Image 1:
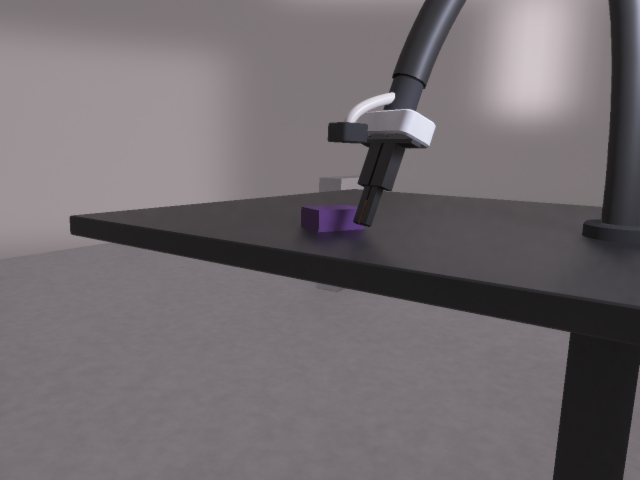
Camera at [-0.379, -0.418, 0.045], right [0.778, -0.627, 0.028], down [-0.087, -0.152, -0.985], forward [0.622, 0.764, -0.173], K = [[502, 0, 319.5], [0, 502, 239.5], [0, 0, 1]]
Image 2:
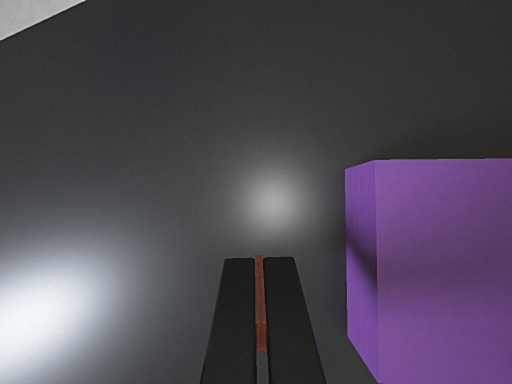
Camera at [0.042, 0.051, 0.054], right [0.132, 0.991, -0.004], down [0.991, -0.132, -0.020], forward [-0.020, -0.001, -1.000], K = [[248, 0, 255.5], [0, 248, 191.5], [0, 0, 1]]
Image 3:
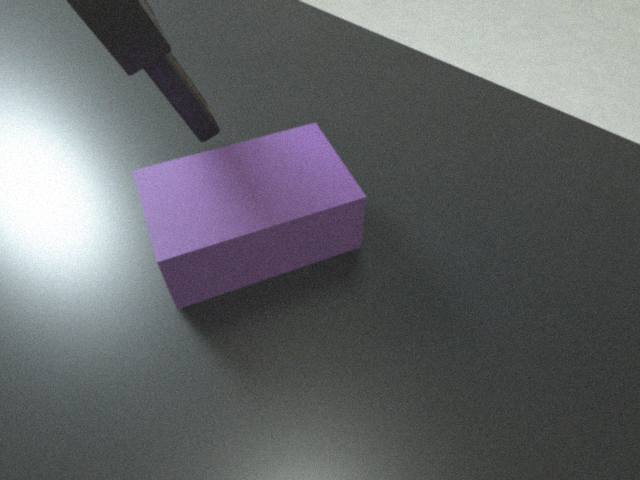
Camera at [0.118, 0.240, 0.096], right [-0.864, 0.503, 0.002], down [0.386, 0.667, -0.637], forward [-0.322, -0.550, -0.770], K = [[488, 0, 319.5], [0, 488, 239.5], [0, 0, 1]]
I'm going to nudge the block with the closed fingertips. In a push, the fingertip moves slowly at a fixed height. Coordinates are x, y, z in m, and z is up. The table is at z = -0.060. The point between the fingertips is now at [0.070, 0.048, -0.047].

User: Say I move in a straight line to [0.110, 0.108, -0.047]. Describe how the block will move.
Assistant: It slides, and turns counterclockwise by about 40° (seen from above).
